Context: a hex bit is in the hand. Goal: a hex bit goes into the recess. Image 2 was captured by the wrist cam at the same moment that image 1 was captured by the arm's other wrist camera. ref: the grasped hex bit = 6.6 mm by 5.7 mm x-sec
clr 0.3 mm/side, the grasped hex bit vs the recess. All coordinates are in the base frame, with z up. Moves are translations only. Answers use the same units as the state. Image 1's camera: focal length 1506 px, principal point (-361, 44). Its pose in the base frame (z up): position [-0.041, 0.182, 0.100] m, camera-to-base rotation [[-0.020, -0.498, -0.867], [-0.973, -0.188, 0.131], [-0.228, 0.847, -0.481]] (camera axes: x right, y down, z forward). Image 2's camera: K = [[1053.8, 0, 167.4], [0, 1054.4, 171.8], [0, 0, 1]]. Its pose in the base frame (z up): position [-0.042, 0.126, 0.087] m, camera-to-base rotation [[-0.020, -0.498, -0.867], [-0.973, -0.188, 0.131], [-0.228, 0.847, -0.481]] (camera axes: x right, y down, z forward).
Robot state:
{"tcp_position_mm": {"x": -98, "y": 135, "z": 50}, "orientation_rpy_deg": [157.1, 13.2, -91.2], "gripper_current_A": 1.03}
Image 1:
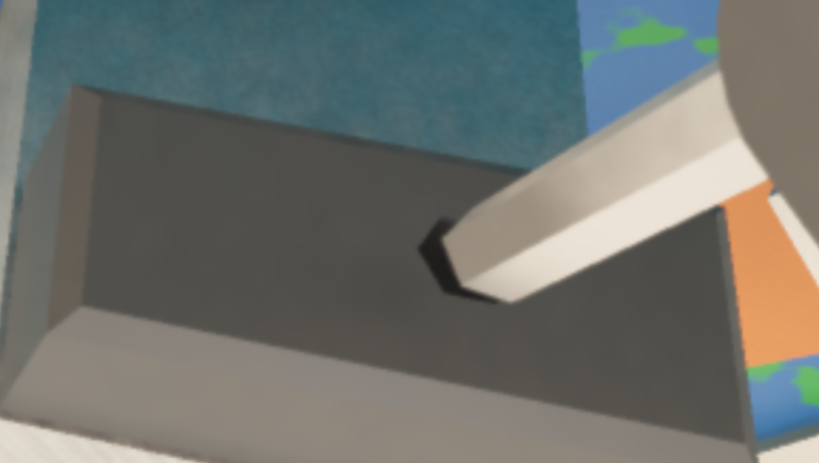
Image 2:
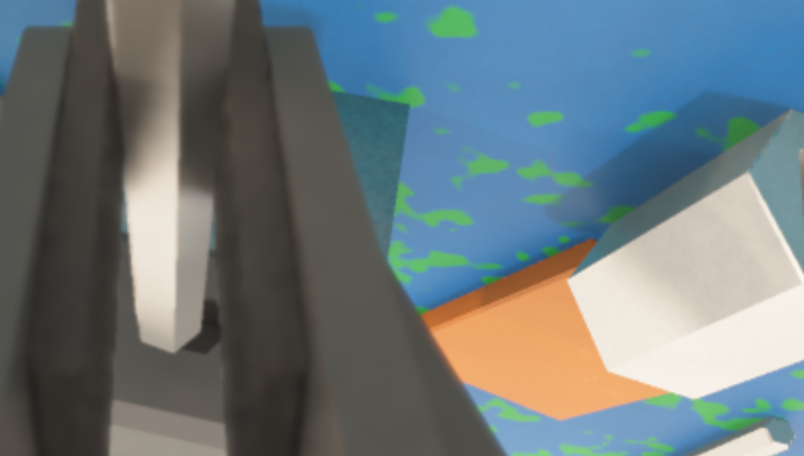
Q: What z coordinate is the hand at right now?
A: 50 mm
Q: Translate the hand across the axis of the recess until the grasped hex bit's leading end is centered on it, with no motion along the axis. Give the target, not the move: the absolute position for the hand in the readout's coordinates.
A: {"x": -98, "y": 133, "z": 47}
